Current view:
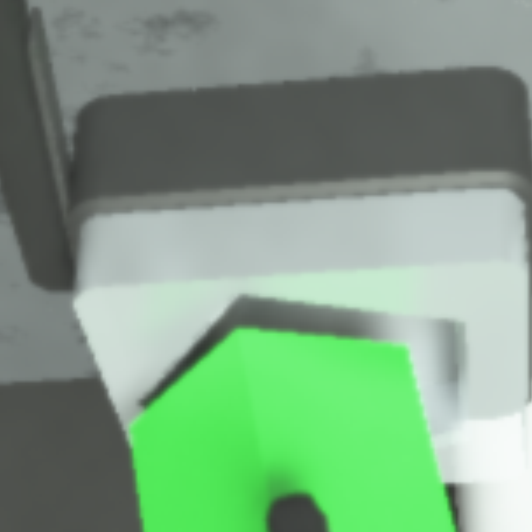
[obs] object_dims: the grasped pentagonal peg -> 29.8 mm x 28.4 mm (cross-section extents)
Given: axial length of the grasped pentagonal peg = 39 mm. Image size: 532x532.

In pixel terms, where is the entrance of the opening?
(318, 393)
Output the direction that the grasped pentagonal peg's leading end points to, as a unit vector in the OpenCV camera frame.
[-0.18, -0.85, 0.50]
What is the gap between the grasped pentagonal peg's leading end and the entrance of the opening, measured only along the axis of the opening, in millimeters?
3
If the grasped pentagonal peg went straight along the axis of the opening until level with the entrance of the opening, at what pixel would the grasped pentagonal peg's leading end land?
(278, 388)
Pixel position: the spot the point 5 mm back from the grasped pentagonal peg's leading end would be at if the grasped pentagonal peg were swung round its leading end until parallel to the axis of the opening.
(278, 450)
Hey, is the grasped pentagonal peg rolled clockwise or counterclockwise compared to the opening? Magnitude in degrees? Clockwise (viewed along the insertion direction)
10° clockwise
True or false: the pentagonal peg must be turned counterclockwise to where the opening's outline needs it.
True
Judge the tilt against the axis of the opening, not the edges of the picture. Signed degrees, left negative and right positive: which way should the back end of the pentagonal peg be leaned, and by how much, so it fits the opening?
-10°
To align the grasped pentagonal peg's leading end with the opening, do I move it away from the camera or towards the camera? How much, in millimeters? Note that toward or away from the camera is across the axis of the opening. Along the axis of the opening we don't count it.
1 mm away
